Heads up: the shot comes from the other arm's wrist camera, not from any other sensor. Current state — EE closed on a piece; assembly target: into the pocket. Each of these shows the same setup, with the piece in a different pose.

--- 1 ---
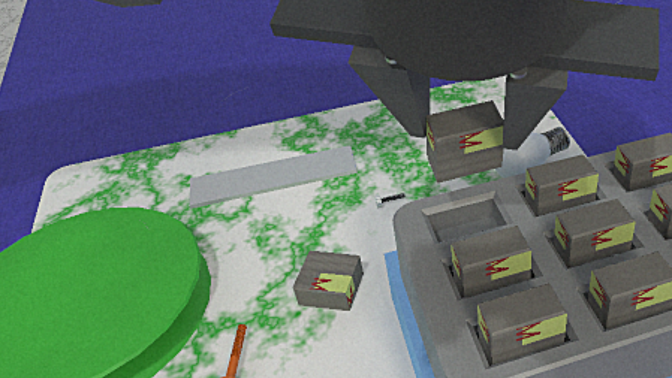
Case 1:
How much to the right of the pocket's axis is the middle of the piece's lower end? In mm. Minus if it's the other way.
0.2
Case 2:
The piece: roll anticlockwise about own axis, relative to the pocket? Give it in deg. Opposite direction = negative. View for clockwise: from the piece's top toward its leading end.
0.5
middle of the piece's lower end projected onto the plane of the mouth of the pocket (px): [466, 207]
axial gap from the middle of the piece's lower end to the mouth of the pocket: 23.3 mm

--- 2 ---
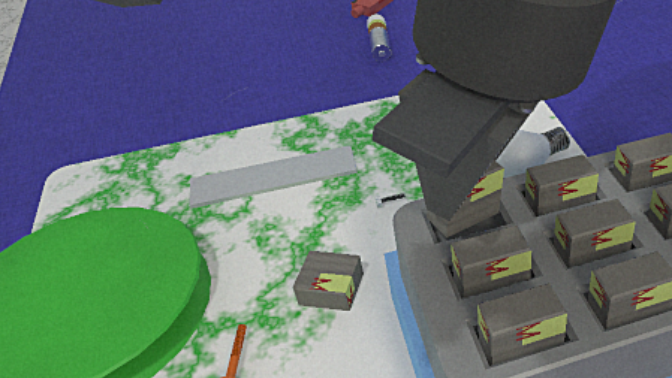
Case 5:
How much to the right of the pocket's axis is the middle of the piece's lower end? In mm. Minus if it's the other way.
-1.4
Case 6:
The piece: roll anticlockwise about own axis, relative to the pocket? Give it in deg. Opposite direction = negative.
18.3
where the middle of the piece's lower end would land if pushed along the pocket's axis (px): [463, 219]
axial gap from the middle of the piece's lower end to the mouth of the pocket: 1.5 mm
